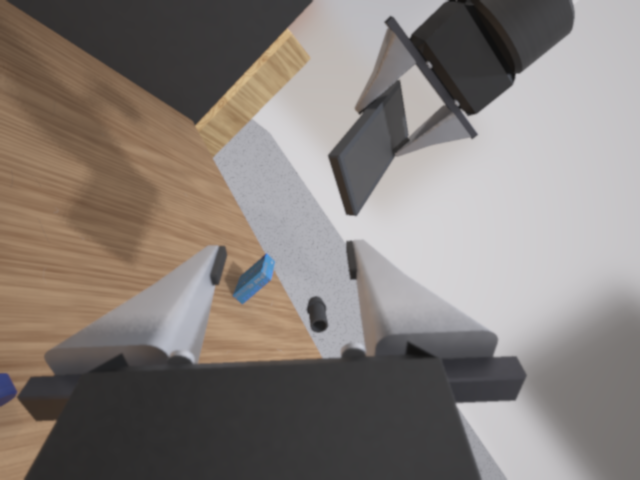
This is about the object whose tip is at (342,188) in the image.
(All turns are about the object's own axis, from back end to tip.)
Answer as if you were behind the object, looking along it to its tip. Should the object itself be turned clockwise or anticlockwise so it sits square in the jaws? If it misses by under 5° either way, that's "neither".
Clockwise
